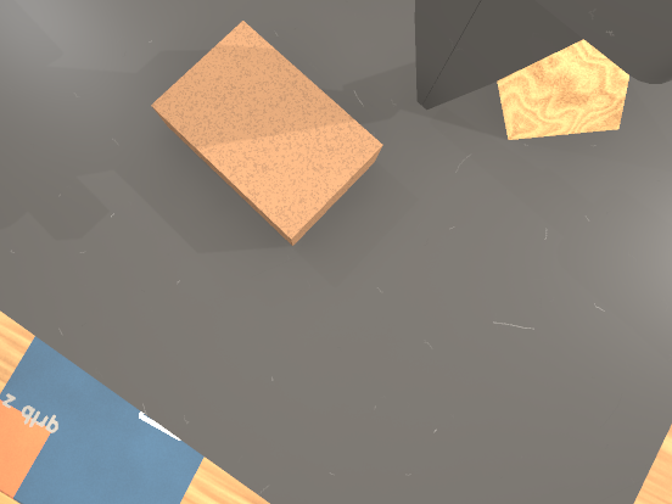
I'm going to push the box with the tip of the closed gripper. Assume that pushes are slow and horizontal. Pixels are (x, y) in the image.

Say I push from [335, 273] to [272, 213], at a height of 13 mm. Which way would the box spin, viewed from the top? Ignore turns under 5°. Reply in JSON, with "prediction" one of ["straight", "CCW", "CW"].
{"prediction": "CW"}
